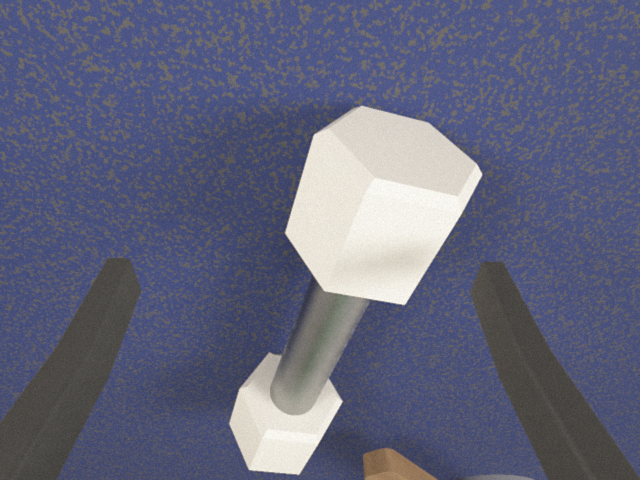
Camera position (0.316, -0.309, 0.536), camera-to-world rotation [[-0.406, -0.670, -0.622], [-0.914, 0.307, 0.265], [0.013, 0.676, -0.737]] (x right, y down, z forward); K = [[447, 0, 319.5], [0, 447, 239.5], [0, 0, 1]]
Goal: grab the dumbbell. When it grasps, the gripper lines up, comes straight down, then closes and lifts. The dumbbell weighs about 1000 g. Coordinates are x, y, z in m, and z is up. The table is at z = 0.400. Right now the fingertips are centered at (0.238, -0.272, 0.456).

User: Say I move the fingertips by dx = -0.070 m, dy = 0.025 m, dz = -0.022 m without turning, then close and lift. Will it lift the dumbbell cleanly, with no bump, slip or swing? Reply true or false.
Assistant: false

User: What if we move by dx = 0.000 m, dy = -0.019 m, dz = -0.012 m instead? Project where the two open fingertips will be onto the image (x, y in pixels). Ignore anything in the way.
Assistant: (205, 223) and (533, 227)

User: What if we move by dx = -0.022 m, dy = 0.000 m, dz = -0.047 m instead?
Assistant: (213, 219) and (452, 221)
